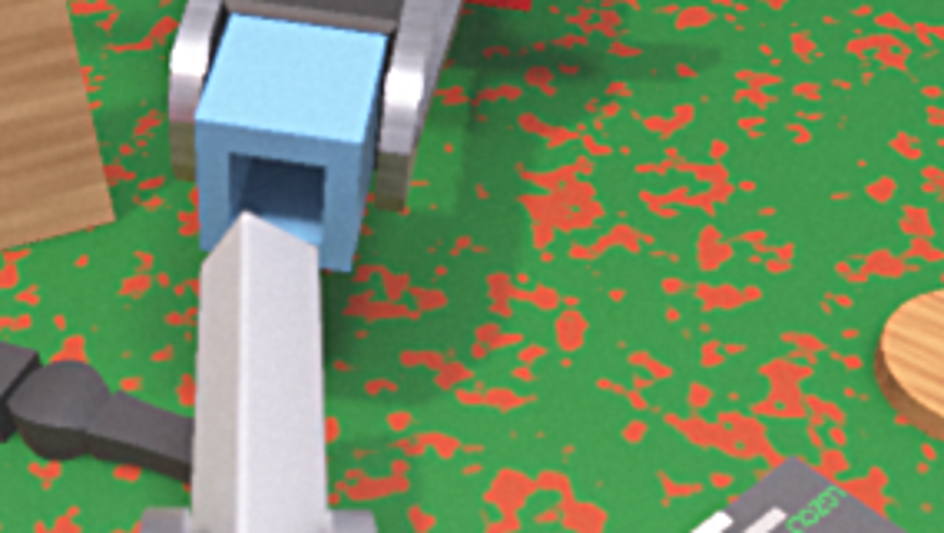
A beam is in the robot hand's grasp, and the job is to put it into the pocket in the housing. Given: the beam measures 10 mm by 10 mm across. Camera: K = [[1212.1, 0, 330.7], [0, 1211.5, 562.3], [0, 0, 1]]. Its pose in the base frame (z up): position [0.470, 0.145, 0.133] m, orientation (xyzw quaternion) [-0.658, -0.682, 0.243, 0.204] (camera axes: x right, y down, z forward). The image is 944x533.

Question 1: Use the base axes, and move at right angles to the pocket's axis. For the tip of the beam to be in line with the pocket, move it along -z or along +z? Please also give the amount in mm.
0.0 mm
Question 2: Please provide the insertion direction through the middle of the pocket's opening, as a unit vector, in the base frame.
[-0.99, 0.11, 0.03]
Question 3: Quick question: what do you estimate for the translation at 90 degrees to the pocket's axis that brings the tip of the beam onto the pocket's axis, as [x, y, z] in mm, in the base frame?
[0.0, 0.0, 0.0]
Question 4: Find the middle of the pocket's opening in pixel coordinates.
[276, 199]
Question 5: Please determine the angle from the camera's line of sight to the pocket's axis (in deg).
40
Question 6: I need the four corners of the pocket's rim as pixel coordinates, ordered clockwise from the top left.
[228, 151], [326, 166], [321, 244], [229, 230]
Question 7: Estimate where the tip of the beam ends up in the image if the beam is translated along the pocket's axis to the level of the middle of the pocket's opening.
[276, 199]
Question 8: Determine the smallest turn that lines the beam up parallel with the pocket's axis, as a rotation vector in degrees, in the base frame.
[-1, -2, -11]
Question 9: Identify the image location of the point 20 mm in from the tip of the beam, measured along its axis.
[258, 392]
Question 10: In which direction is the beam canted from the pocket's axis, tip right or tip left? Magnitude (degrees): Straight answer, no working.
11° left
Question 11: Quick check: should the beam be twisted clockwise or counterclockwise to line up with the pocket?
counterclockwise
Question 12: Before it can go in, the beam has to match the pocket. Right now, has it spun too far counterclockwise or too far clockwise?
clockwise
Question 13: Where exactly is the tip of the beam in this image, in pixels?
[259, 259]
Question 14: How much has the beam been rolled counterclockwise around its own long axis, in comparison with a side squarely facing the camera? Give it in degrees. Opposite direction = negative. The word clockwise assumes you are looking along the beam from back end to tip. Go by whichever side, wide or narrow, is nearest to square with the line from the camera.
-32
